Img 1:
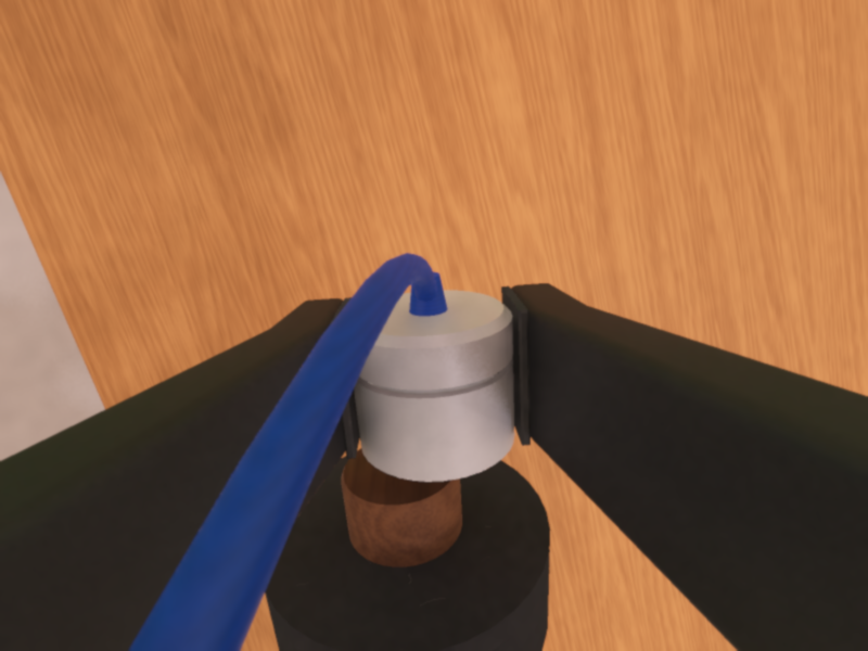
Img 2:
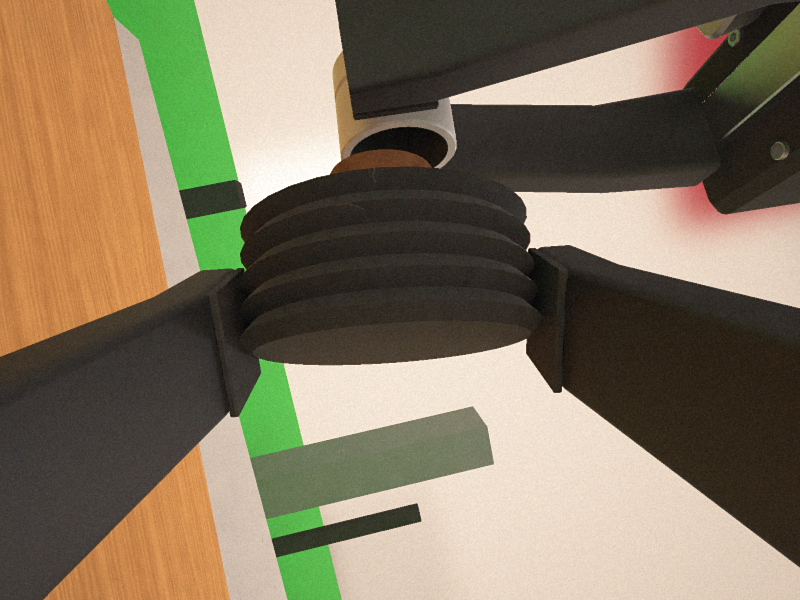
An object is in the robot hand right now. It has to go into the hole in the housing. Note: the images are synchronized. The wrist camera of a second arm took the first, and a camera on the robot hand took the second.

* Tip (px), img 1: (400, 466)
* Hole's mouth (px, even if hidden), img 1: (437, 436)
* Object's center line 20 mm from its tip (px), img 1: (408, 545)
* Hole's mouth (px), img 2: (399, 155)
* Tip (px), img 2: (381, 176)
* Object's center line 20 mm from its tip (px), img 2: (387, 264)
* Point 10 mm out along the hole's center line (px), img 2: (404, 194)
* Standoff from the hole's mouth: 9.0 mm
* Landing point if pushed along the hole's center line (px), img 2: (376, 139)
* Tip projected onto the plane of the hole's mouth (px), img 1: (395, 425)

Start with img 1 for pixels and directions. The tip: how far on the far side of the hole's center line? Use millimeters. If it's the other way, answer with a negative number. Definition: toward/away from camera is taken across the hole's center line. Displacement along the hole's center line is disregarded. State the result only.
5.3

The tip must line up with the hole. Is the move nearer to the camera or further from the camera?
Nearer

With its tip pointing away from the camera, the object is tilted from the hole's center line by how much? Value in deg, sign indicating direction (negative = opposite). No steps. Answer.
-3

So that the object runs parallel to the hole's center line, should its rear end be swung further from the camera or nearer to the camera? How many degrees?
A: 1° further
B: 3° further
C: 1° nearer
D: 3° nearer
D
